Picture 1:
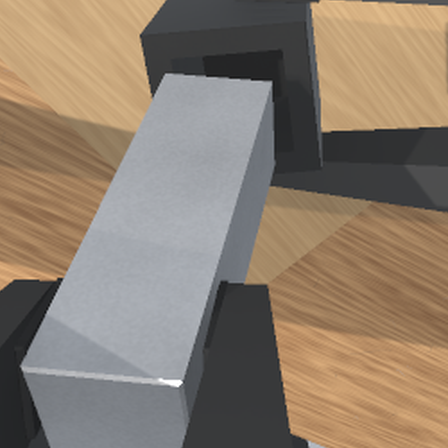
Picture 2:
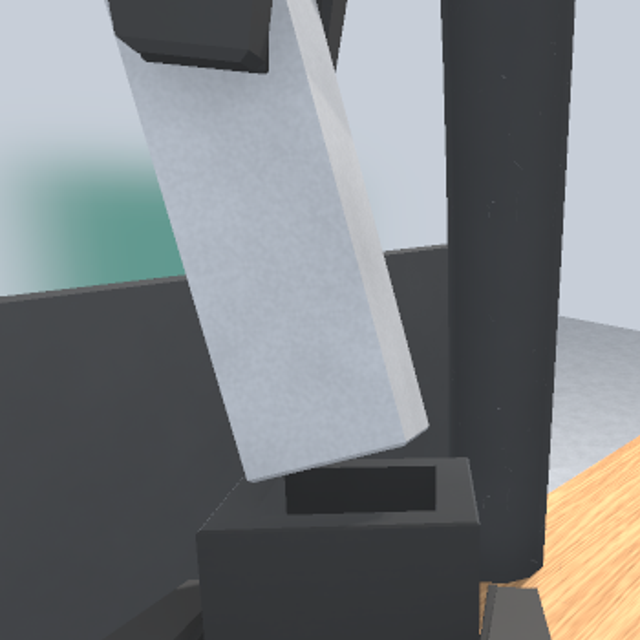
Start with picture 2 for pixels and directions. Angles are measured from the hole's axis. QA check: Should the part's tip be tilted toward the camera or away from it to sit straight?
The tip should be tilted 10° away from the camera.
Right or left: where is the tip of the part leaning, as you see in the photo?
right
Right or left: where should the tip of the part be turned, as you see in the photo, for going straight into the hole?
left
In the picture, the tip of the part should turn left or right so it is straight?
left
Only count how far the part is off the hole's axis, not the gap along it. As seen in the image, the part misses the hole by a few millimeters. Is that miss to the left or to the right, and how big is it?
To the left, 1 mm
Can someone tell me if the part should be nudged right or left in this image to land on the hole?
It should be nudged right.
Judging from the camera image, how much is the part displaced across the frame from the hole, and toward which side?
1 mm toward the left
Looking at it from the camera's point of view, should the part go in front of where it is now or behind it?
front
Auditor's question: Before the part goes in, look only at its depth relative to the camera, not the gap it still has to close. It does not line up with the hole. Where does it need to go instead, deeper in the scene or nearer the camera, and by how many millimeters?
Nearer the camera, 2 mm
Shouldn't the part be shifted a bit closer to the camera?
Yes
